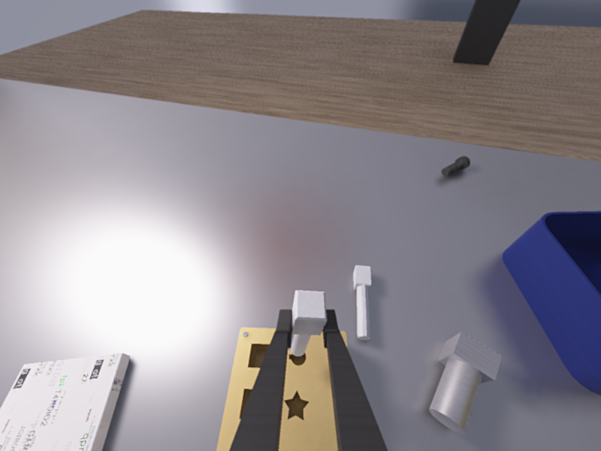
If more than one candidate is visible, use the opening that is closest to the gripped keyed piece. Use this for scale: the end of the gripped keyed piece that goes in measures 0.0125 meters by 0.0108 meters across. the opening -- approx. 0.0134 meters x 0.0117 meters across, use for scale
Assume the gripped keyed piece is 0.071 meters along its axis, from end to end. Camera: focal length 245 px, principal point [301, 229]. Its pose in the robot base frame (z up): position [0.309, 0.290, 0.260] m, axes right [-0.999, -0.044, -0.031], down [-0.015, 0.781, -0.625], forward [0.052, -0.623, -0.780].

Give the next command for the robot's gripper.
Swing the gripped keyed piece's top 8° left and 3° down in the image, pivoting on its tip. Twist it 2° clockwise, as seen from its top. Shift the gripped keyed piece 0.5 mm left and 1.2 mm down in the image. Then push it straight in.

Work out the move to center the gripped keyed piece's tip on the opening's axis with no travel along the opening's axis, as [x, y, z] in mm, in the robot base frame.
[0.5, 1.3, 0.0]

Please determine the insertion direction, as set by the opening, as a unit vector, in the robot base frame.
[0.00, 0.00, -1.00]

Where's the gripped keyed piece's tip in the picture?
[298, 348]

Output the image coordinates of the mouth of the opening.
[298, 357]

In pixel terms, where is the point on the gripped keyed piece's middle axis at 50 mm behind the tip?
[306, 320]

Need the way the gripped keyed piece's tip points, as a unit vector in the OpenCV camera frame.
[-0.10, 0.67, 0.74]

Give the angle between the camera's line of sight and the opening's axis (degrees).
11°

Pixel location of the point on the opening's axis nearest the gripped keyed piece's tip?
[297, 350]

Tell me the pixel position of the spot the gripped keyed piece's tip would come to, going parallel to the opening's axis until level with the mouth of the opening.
[299, 355]

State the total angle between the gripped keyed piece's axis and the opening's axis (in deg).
8°
